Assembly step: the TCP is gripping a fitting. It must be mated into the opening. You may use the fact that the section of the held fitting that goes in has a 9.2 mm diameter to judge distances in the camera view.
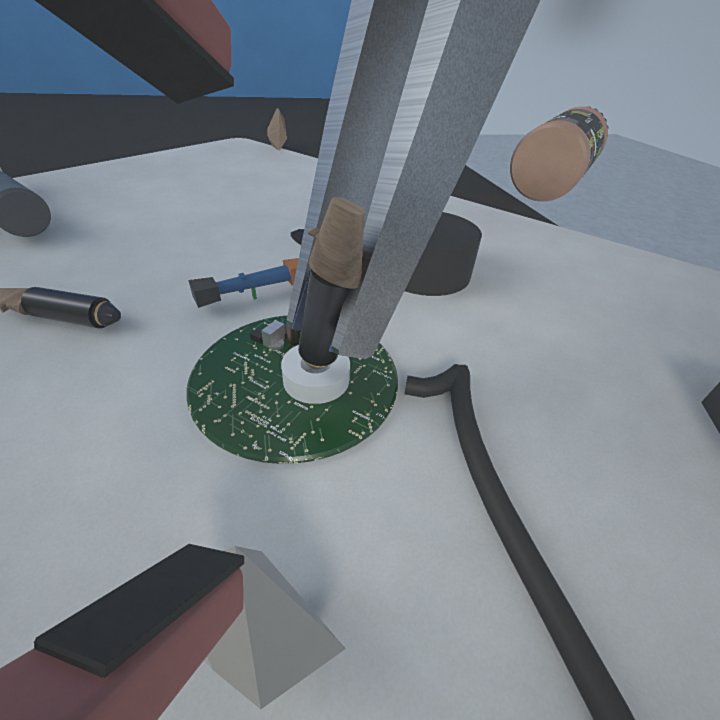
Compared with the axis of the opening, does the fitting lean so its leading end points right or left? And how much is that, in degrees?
Left, 9 deg
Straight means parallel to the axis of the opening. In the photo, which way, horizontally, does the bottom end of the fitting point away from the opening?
Left
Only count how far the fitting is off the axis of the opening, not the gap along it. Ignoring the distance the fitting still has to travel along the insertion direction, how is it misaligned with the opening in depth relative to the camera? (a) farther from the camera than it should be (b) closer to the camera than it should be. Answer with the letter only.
b
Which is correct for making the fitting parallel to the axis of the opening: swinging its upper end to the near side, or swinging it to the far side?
Far side
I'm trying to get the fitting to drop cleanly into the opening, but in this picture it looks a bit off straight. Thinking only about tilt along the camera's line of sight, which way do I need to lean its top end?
Away from the camera
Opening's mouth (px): (315,362)
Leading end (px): (315,364)
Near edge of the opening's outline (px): (316,373)
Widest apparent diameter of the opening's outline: 30 px
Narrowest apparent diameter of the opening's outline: 20 px
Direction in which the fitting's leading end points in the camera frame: [-0.21, 0.65, 0.73]
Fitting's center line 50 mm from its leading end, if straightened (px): (309,202)
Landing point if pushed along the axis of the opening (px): (315,372)
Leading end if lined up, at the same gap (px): (315,354)
